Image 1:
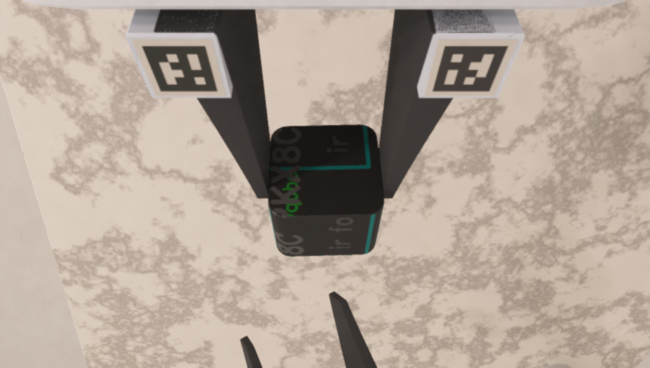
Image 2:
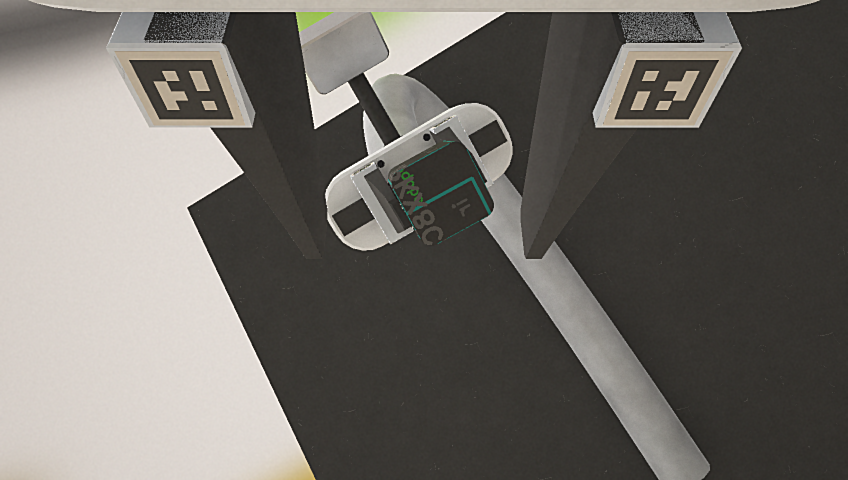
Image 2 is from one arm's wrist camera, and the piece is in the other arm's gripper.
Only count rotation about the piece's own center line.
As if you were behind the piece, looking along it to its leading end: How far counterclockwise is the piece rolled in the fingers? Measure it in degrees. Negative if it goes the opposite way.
2
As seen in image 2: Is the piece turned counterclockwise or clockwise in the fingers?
clockwise
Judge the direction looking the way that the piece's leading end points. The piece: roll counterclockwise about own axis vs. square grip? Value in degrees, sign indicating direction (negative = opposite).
2
